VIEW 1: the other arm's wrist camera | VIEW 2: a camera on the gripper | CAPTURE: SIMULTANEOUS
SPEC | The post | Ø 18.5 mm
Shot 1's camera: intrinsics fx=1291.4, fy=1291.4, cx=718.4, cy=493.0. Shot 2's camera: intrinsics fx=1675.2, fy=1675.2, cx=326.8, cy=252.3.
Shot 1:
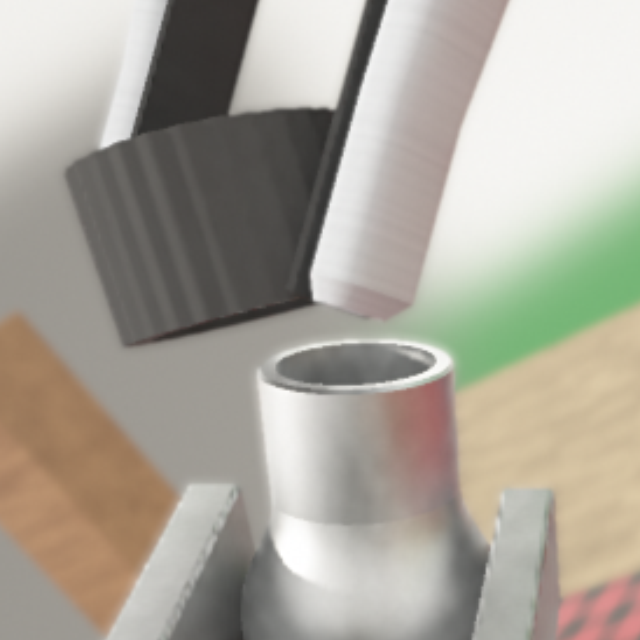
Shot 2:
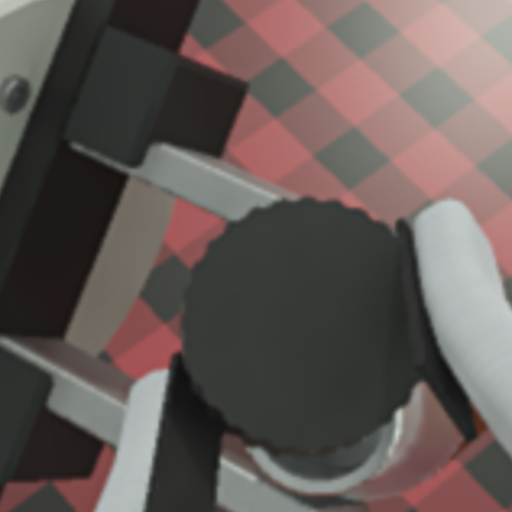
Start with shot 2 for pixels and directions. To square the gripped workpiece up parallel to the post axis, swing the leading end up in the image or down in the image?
Up
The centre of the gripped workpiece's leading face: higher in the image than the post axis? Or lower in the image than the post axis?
Higher
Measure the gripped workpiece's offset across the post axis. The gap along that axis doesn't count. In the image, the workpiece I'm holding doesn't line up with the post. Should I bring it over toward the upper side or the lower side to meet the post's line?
lower
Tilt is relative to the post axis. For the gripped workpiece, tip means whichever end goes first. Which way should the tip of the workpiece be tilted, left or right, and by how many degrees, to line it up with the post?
Right, 16.7 degrees
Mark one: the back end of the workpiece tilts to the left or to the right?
right
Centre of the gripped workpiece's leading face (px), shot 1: [263, 313]
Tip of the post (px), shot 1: [357, 362]
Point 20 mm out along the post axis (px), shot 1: [339, 151]
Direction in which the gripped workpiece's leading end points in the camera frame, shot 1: [0.25, 0.95, 0.17]
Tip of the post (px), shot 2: [317, 412]
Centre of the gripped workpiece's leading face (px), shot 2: [299, 340]
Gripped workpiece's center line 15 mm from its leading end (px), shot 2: [308, 322]
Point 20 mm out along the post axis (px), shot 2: [271, 432]
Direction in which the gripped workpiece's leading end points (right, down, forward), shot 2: [-0.08, 0.17, 0.98]
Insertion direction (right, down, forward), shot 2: [0.22, 0.00, 0.98]
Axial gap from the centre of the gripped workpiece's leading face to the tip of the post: 5.7 mm
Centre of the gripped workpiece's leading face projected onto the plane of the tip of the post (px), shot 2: [311, 337]
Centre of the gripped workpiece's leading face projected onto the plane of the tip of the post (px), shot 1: [270, 372]
